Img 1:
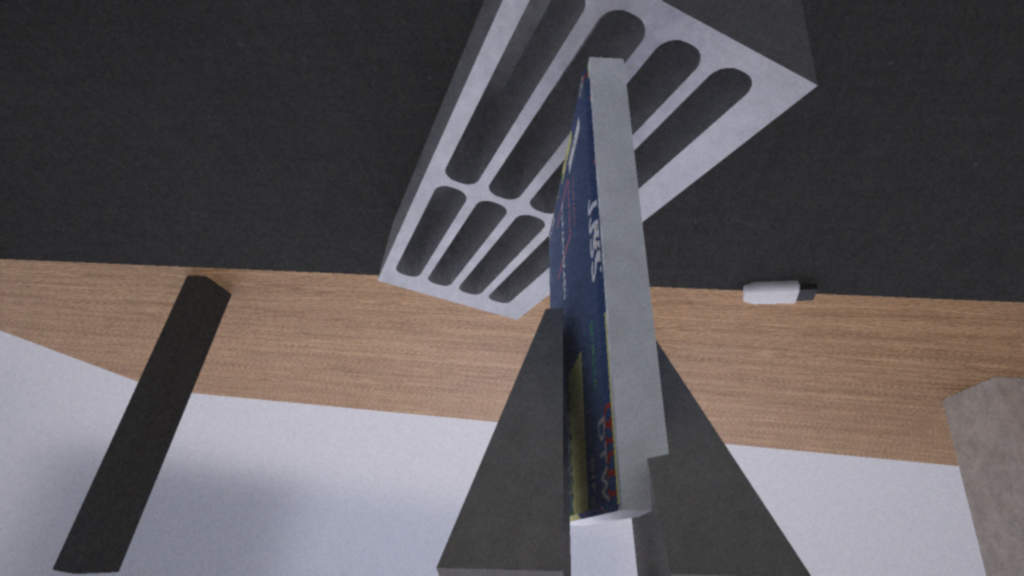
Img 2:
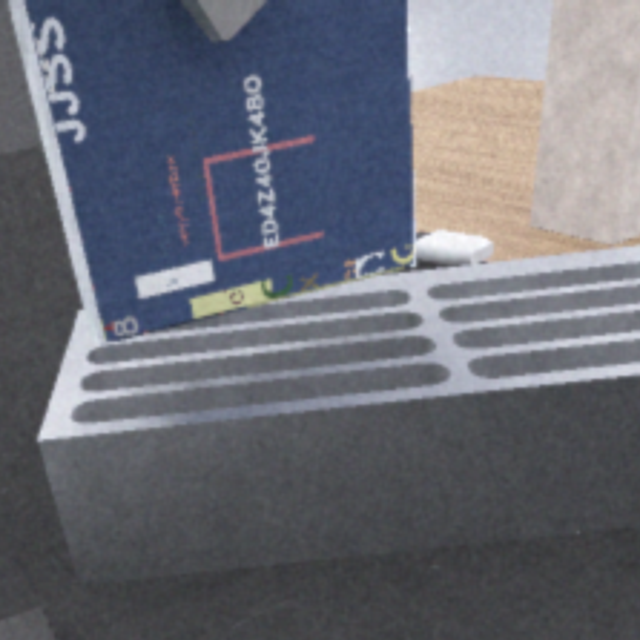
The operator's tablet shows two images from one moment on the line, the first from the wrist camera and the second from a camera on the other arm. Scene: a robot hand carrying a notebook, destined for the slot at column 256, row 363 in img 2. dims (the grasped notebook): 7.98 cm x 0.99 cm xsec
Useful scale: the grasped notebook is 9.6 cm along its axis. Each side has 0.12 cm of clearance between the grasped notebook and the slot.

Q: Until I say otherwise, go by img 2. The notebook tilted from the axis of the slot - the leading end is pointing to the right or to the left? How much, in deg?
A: right, 2°
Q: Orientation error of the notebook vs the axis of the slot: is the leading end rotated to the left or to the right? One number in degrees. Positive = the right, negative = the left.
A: 2
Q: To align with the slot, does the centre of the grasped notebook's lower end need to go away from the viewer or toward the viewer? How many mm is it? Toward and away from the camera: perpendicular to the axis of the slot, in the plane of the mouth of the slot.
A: toward, 11.5 mm
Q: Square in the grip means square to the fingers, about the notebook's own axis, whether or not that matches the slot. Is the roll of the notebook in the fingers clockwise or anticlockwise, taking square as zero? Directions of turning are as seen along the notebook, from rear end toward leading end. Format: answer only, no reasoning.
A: clockwise
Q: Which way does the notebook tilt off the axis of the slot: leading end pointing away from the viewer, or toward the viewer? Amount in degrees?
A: toward, 6°
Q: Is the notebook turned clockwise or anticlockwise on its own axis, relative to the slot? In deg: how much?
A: anticlockwise, 21°
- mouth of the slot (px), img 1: (551, 126)
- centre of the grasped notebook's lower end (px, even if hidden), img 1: (578, 170)
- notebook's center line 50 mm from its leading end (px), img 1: (586, 324)
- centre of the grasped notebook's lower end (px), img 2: (260, 300)
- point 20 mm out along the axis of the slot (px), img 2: (246, 269)
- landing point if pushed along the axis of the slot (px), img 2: (264, 343)
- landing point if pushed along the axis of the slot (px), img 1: (580, 145)
